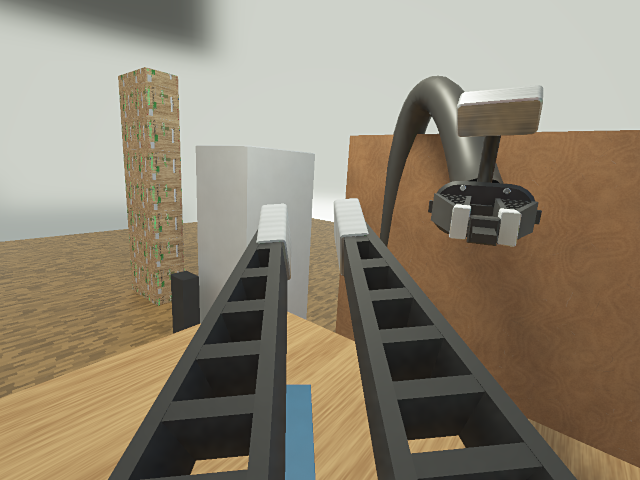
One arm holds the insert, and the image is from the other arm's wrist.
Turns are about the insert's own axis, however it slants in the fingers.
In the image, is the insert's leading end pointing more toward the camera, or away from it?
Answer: Toward
